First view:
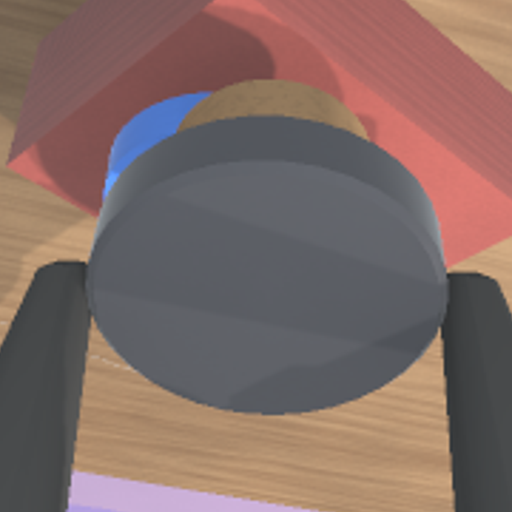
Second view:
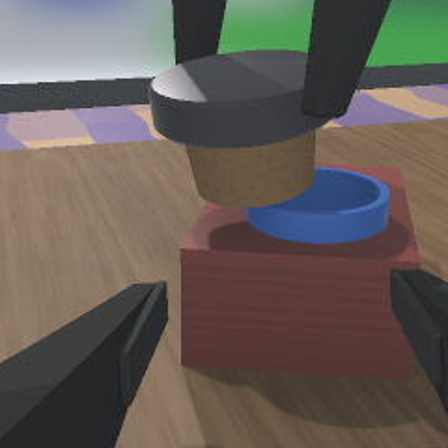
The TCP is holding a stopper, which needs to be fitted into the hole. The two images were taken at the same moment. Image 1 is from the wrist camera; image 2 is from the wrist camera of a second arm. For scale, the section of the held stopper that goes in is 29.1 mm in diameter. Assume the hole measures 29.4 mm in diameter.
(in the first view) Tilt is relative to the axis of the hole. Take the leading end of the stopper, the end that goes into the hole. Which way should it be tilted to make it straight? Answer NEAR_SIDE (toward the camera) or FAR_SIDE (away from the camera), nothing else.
NEAR_SIDE

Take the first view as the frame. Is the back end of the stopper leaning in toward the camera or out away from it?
toward

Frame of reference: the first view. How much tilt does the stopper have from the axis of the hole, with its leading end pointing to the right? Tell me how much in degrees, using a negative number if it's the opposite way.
0.6

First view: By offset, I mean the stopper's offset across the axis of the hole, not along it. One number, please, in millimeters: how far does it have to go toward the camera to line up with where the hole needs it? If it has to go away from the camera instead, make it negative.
-13 mm
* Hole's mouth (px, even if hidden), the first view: (220, 207)
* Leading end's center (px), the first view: (271, 161)
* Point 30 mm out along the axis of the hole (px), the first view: (207, 399)
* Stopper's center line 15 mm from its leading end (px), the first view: (268, 240)
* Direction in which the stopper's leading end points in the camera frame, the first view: [0.04, -0.60, 0.80]
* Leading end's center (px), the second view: (255, 181)
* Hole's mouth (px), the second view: (317, 188)
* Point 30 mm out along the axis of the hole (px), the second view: (323, 60)
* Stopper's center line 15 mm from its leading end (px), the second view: (248, 119)
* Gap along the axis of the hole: 2 mm
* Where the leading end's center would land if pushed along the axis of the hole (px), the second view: (255, 190)
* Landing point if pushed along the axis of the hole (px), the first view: (271, 149)

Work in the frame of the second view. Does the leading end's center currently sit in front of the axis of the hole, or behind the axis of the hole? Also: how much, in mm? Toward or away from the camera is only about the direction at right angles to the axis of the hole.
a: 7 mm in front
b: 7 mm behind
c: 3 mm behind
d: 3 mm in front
d

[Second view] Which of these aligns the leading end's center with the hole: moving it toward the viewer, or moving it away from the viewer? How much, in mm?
Away, 3 mm
